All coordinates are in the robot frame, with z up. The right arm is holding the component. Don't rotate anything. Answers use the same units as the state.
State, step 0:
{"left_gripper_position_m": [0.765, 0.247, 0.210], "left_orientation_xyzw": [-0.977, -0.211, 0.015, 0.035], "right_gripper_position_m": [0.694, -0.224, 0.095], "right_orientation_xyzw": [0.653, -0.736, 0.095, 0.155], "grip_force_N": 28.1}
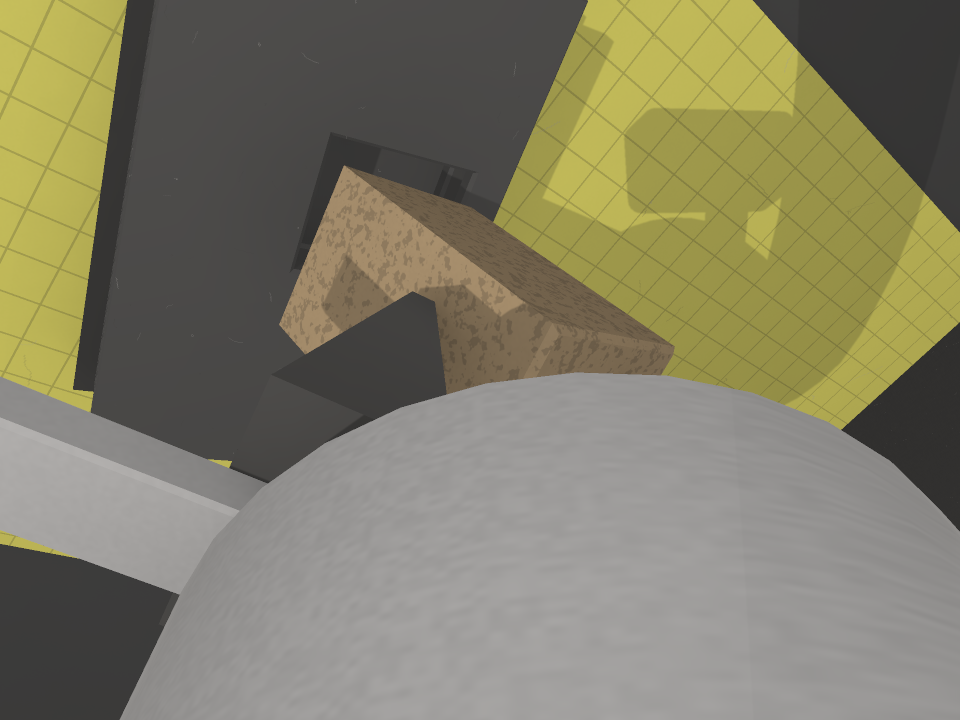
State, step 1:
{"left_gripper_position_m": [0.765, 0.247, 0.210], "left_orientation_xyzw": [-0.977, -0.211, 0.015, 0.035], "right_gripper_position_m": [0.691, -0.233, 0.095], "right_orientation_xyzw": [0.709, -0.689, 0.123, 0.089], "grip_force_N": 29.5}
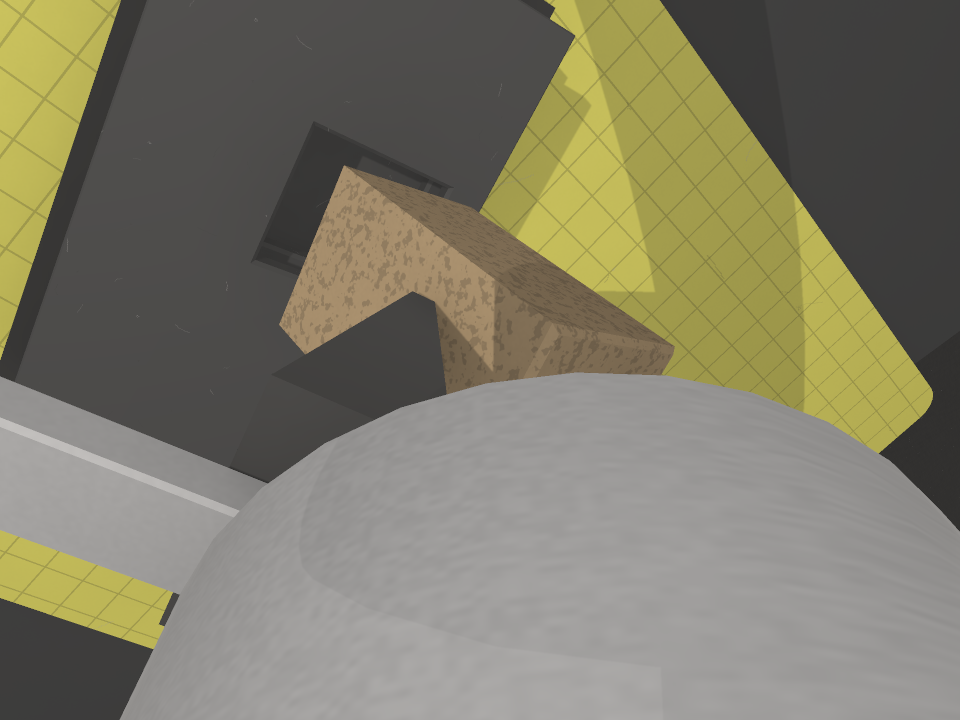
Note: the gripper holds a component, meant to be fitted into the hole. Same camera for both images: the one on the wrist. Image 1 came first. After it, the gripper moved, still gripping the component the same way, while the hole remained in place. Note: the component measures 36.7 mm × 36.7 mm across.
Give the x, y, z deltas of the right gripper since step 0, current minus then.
[-0.003, -0.009, 0.000]
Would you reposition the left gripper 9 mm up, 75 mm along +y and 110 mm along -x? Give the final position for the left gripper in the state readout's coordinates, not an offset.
[0.655, 0.322, 0.219]
